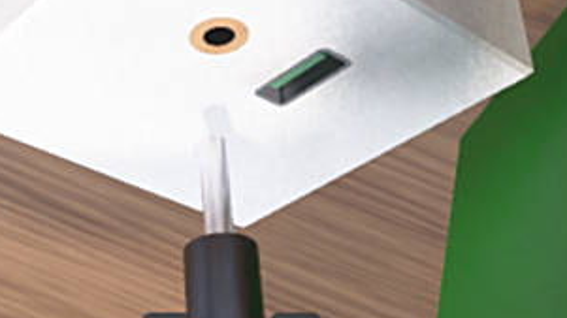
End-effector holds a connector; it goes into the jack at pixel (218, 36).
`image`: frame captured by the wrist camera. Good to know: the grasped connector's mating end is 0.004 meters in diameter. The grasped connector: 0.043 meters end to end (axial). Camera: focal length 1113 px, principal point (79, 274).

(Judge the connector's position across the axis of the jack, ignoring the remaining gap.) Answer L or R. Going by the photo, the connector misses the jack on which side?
L

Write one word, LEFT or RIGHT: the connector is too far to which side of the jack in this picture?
LEFT

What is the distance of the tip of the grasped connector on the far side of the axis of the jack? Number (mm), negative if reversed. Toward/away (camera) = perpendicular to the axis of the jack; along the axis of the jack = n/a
11.5

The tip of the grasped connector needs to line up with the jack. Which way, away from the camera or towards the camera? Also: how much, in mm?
Towards, 11.5 mm

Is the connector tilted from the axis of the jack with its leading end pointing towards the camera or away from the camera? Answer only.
Away

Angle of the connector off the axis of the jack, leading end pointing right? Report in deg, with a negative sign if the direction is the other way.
-1
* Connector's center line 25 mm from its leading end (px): (224, 298)
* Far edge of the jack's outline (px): (219, 46)
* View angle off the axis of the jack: 53°
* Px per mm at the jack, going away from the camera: 4.6
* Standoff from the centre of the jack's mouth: 9.0 mm
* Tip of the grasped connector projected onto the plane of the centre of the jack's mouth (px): (209, 86)
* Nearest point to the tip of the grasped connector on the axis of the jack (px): (222, 91)
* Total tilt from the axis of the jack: 3°
